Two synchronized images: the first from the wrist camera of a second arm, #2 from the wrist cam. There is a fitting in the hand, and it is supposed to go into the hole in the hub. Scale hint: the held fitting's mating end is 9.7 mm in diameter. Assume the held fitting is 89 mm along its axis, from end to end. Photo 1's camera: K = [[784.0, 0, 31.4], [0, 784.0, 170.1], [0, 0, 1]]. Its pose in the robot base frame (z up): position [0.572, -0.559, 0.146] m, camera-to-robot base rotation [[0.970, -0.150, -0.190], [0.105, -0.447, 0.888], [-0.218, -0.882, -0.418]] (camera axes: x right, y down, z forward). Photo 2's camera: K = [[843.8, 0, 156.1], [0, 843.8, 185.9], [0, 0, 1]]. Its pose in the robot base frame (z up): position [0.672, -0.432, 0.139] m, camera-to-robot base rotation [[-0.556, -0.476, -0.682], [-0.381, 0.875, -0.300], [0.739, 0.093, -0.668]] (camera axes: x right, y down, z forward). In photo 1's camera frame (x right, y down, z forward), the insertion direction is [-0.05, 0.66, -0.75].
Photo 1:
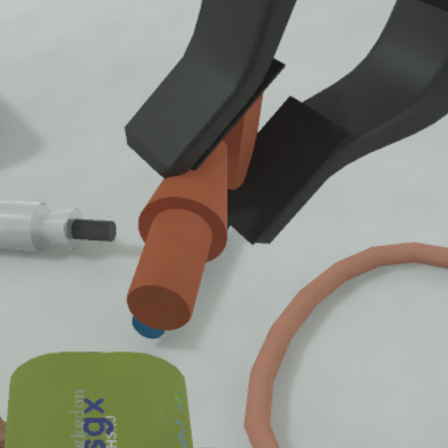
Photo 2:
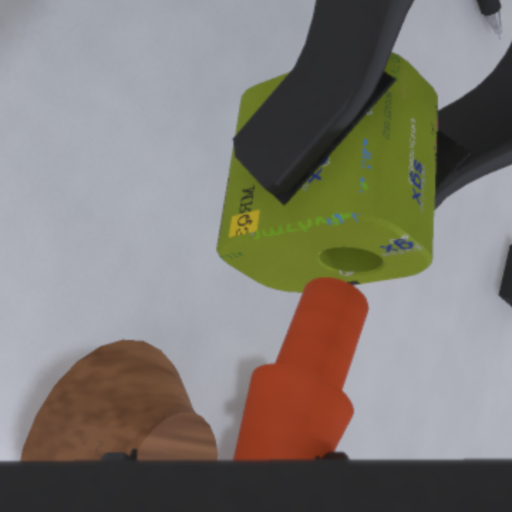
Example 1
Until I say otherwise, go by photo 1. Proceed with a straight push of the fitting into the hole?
No. Swing the fitting's rear end 17° to the left and 3° toward the viewer, pivoting on its leading end. Shift the fitting 11.7 mm to the left and 5.8 mm away from the viewer. Then guide it straight in.

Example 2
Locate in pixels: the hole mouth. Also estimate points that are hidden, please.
(79, 403)

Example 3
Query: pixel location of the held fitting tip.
(158, 308)

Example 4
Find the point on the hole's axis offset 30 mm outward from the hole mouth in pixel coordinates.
(79, 247)

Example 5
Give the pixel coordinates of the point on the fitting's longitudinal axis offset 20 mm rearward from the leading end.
(185, 219)

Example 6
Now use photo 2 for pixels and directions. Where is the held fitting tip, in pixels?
(336, 297)

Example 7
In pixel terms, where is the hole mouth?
(350, 261)

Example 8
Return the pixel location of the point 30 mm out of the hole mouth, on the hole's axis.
(335, 444)

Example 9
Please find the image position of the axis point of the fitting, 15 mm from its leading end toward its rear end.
(305, 383)

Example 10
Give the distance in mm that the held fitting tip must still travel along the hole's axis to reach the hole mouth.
11.8 mm

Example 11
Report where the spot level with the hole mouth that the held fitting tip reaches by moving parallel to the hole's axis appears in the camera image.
(343, 225)

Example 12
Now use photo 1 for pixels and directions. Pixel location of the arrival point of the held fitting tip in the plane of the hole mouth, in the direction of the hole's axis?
(164, 377)

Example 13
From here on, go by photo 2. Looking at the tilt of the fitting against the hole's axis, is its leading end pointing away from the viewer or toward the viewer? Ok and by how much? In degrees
Away, 13°

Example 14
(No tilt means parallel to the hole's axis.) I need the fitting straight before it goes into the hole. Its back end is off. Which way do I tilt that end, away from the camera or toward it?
Away from the camera.

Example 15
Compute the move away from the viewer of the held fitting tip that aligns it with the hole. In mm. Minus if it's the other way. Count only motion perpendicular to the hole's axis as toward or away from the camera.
13.0

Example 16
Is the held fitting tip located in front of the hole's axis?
Yes

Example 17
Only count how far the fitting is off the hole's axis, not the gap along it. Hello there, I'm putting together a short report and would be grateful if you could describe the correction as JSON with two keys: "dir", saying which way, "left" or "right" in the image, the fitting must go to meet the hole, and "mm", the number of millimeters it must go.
{"dir": "right", "mm": 1.6}

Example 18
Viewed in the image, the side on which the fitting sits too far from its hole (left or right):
Left
